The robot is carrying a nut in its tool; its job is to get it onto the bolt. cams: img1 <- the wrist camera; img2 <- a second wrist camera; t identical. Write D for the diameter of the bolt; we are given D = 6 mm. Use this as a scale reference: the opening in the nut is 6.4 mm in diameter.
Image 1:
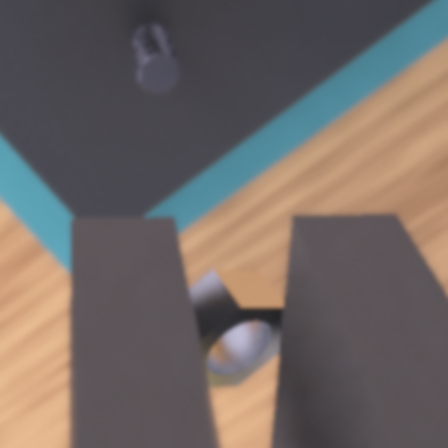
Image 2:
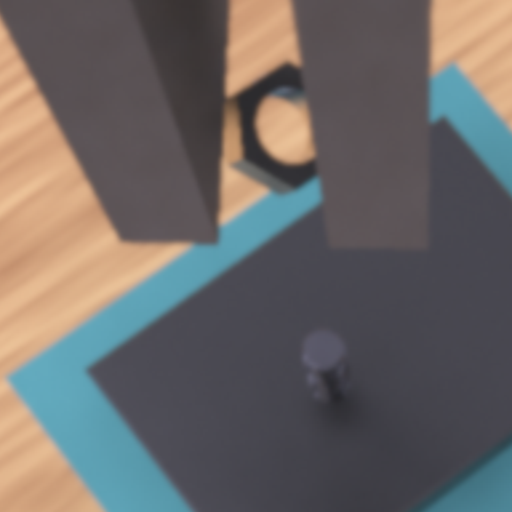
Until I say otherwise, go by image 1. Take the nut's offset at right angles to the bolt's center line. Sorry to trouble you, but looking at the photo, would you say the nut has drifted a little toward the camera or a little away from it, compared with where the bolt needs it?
away
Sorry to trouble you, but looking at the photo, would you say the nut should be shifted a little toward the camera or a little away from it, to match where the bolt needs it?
toward
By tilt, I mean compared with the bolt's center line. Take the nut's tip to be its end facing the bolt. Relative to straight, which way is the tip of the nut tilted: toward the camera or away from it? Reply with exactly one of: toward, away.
toward
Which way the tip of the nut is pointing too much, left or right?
It points too much to the left.
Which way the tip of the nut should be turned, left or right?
It should be turned to the right.
